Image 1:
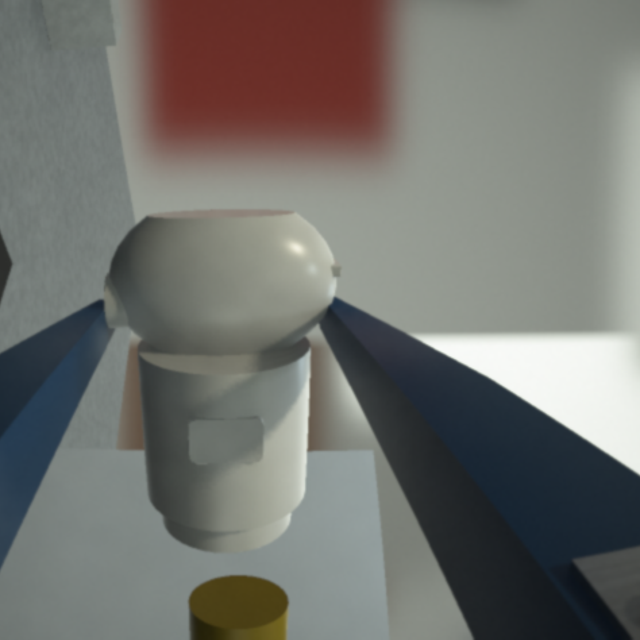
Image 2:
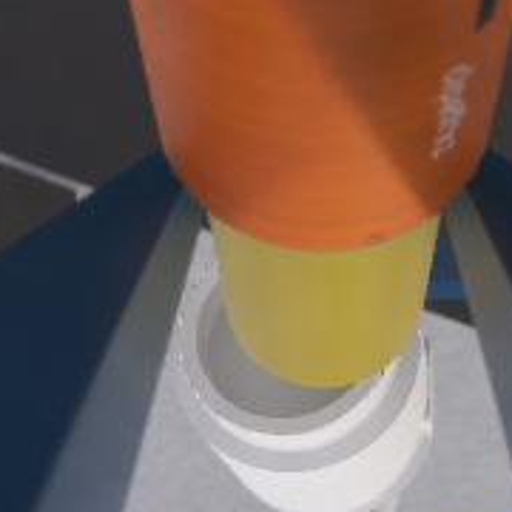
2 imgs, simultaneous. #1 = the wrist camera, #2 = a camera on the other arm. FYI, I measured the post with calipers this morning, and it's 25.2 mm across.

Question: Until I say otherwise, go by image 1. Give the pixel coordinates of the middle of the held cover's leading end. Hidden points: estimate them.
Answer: x=226, y=515

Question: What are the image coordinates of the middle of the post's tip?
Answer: x=238, y=600

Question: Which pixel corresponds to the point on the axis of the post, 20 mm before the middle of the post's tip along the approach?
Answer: x=239, y=532

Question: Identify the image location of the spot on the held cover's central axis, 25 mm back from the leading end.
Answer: x=225, y=425

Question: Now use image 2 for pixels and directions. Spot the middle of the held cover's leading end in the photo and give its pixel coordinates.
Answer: x=285, y=330

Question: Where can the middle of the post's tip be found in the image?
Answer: x=324, y=293

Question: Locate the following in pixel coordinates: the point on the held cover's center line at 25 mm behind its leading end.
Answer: x=311, y=382

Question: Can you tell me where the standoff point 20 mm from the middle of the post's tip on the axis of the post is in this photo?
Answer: x=324, y=345

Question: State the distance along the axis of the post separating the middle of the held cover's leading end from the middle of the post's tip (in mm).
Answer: 21.8

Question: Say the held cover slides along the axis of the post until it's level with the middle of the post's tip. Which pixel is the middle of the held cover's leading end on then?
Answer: x=280, y=271

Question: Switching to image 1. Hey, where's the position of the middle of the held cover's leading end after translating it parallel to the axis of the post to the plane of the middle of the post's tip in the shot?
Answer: x=226, y=588

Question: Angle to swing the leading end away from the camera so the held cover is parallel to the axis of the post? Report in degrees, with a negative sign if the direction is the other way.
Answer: -8

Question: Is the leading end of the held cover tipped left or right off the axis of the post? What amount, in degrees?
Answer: 1 degree right

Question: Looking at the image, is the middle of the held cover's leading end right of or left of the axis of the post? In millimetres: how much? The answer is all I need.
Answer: 3.1 mm left

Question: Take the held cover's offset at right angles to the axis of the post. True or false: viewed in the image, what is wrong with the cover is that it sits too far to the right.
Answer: False

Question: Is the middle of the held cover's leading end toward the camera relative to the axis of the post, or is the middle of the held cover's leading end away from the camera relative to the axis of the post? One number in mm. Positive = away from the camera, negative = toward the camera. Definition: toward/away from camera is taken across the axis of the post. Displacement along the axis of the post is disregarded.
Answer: 5.5

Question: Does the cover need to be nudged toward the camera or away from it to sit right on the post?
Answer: Toward it
